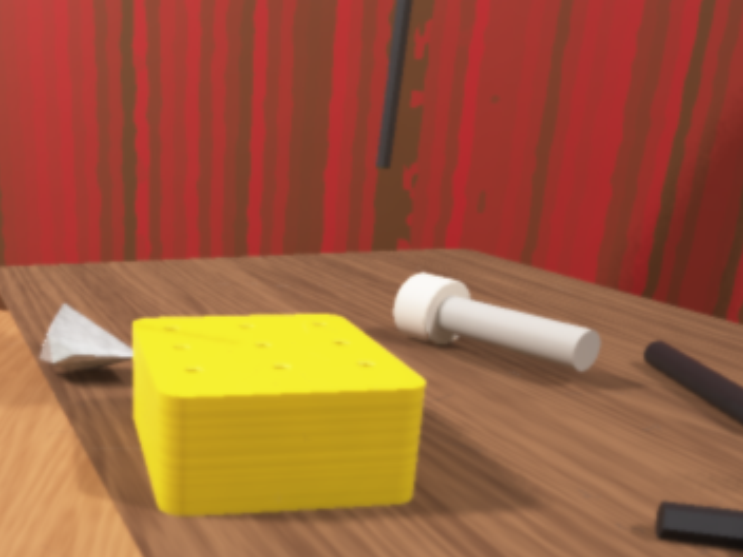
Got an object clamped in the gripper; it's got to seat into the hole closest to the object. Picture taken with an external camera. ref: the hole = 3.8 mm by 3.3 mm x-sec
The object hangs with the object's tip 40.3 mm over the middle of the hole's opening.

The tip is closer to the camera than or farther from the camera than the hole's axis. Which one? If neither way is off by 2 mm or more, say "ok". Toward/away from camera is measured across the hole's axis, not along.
ok
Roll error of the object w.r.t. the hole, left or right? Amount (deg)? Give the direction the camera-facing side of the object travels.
Unclear from this view: somewhere between 3° left and 56° right. I'd look again from closer, or from another side.
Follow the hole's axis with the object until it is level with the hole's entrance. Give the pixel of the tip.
(365, 363)
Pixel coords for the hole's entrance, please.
(365, 364)
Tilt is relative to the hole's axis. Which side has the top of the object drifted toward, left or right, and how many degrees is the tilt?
Right, 3°
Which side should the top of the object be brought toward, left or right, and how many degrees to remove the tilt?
Left, 3°
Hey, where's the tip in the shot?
(382, 168)
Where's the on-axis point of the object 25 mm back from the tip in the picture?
(401, 29)
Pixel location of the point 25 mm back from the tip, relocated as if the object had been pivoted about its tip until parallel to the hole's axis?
(394, 28)
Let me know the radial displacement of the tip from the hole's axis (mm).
0.5 mm
